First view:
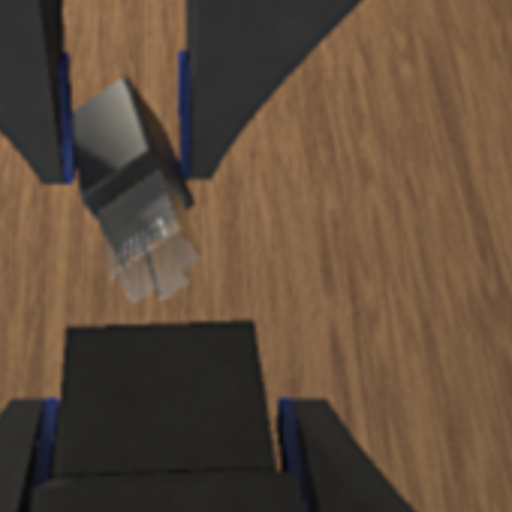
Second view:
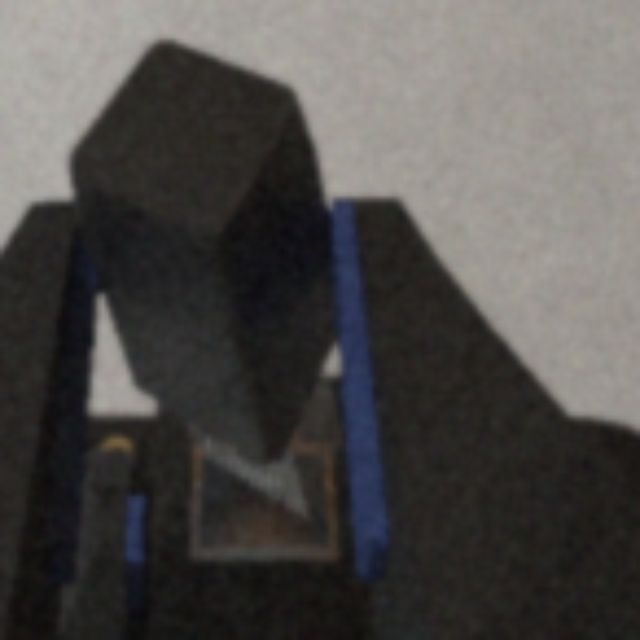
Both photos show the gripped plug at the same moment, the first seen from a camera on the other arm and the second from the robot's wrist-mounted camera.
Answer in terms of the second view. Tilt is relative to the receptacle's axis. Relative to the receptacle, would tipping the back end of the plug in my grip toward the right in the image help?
Yes
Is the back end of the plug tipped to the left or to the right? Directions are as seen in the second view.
left
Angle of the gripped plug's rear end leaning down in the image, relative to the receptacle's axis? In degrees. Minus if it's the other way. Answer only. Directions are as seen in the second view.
-10
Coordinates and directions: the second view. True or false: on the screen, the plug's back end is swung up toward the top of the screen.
True
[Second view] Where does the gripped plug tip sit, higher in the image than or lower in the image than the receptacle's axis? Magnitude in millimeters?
0.3 mm lower
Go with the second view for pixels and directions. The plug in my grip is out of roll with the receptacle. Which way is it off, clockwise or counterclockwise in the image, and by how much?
Clockwise, by 31°.
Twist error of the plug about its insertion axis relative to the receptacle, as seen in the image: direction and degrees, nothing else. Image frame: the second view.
clockwise 31°
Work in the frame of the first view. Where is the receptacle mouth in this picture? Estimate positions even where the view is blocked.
(160, 380)
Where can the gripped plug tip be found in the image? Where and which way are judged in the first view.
(157, 267)
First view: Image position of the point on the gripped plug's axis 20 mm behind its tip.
(134, 184)
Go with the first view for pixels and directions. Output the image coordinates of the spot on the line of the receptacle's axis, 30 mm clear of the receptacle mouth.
(154, 196)
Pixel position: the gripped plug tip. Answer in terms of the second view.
(267, 445)
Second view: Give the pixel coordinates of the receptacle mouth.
(263, 499)
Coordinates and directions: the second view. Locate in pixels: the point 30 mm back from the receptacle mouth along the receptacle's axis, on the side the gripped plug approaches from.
(272, 384)
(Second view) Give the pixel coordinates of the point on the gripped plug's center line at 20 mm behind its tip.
(232, 311)
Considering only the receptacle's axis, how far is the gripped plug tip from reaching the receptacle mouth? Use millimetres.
16.4 mm
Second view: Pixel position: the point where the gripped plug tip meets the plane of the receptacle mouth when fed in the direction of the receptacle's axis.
(263, 503)
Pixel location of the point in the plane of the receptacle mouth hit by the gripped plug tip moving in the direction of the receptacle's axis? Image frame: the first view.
(160, 379)
